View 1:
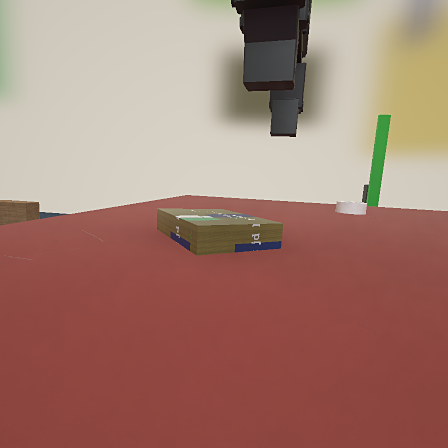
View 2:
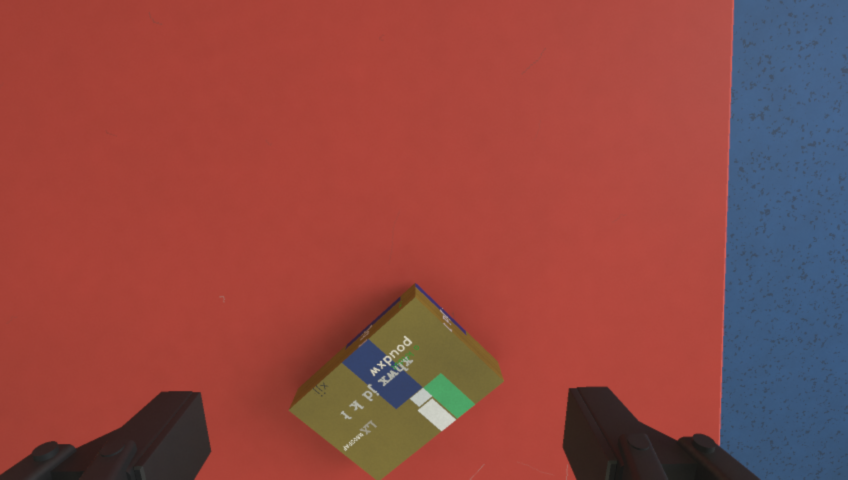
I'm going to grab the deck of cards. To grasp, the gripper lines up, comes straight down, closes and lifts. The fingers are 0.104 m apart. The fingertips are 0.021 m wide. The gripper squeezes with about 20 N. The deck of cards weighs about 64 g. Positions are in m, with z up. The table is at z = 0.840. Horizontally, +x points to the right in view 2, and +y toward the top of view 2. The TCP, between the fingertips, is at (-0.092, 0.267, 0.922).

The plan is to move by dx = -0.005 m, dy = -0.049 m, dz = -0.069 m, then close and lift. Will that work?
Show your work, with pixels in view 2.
Open fingertips: (279, 406) and (497, 404)
Their height above the table: 0.012 m
Way in: clear.
The fingers overlap it by 0.004 m from their tips.
Width at the pads: 0.093 m
Once gripped, the pads press on it about 15° from head-on.
Weight: about 64 g
Center of mass: (396, 385), 0.010 m horizontally from the middle of where it's gripped
The pads can hold that.
Answer: Yes

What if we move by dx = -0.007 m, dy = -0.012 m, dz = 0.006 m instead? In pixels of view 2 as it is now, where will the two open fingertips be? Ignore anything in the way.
(176, 472) and (543, 467)

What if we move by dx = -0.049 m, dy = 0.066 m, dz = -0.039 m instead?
(85, 174) and (400, 172)
